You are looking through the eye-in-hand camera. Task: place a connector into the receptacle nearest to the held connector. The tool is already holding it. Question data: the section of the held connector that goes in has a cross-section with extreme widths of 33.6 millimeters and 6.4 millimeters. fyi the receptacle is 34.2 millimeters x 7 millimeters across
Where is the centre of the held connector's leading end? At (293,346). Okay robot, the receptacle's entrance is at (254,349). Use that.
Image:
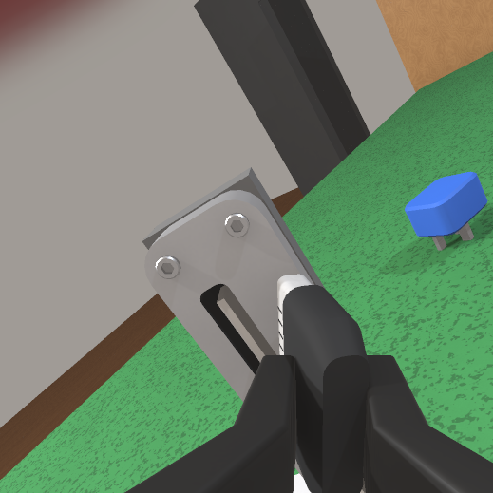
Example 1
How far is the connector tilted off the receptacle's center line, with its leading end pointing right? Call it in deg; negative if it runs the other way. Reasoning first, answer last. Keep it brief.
Leading end at (293,346)
30 mm back along its center line: (339,426)
If it were straight, that would be at (301,429)
The difference has a component of 38.8 px right
At about 6.01 px/mm, that's 38.8 / 6.01 = 6.5 mm
Its tail end leans asin(6.5 / 30) = 13° that way, so its leading end points left
=> -13
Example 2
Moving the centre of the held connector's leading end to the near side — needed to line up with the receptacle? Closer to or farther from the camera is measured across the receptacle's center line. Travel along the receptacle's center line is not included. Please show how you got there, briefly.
Leading end at (293,346), receptacle at (254,349)
Gap along the axis ≈ 2.3 mm
Pushed straight in, it lands at (292,341)
Its miss has a component of 6.5 px to the near side
Scale that way ≈ 3.97 px/mm
Offset = 6.5 / 3.97 = 1.6 mm
=> no
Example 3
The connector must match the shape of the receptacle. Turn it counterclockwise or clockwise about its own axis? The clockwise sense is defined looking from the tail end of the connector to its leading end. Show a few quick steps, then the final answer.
Across its leading end, its midline runs from (279,348) to (307,344)
Matched to the receptacle, that would run from (281,354) to (305,338)
So it's rolled about 30° clockwise
=> counterclockwise
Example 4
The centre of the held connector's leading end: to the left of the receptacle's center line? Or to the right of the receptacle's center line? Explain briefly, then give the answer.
Leading end at (293,346), receptacle at (254,349)
Gap along the axis ≈ 2.3 mm
Pushed straight in, it lands at (292,341)
Its miss has a component of 38.6 px right
Scale that way ≈ 4.46 px/mm
Offset = 38.6 / 4.46 = 8.7 mm
=> right
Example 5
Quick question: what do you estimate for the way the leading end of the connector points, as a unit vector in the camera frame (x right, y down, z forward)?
[-0.31, -0.40, 0.86]
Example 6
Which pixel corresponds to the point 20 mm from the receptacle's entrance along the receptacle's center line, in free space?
(251,398)
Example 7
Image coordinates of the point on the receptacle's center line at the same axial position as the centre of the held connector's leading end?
(253,354)
